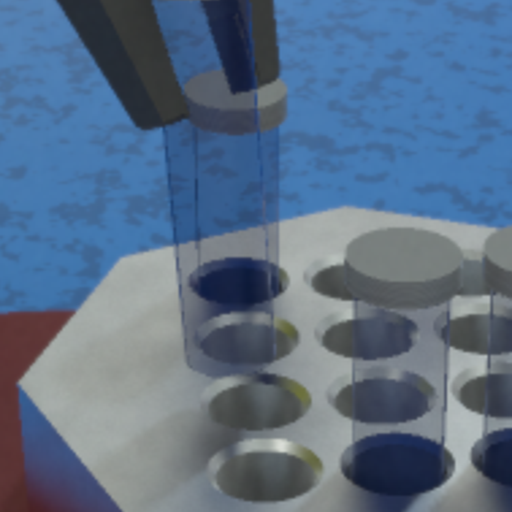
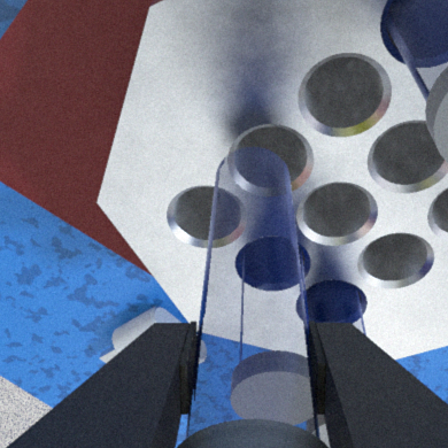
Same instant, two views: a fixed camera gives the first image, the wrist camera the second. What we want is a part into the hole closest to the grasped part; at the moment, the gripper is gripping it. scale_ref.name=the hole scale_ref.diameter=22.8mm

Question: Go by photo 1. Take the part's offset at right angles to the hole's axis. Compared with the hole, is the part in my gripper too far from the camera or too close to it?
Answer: It's too close to the camera.

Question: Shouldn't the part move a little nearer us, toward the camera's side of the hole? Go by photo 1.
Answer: No

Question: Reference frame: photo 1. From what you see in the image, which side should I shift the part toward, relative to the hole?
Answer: The right

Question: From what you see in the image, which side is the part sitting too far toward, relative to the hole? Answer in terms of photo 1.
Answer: The left

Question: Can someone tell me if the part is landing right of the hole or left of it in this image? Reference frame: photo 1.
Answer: It's landing left of it.

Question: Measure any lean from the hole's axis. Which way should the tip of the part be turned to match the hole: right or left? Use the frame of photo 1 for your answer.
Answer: Left

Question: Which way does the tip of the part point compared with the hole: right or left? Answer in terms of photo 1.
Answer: Right

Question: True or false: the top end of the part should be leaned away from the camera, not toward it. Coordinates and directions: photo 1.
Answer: False

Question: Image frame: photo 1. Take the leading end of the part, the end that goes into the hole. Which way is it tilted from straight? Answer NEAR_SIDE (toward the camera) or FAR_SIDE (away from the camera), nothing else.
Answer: NEAR_SIDE
